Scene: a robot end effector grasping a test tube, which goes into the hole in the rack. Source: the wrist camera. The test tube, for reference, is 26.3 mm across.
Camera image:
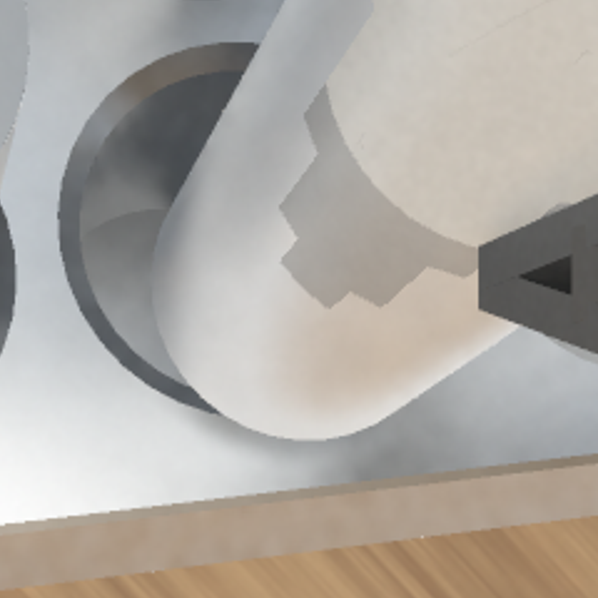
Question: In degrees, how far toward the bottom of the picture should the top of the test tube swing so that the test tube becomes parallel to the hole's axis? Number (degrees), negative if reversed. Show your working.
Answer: Tip at (301, 291)
50 mm back along its center line: (425, 155)
If it were straight, that would be at (425, 155)
The difference has a component of 0.0 px toward the top of the picture
At about 14.67 px/mm, that's 0.0 / 14.67 = 0.0 mm
Its top leans asin(0.0 / 50) = 0° that way
Final answer: 0
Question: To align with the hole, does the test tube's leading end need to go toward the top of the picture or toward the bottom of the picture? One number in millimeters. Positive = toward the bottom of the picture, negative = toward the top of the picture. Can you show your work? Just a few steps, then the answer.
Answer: Tip at (301, 291), hole at (248, 230)
Gap along the axis ≈ 4.7 mm
Pushed straight in, it lands at (292, 300)
Its miss has a component of 68.0 px toward the bottom of the picture
Scale that way ≈ 11.25 px/mm
Offset = 68.0 / 11.25 = 6.0 mm
Final answer: -6.0
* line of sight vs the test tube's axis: 14°
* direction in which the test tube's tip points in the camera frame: [-0.26, 0.01, 0.96]
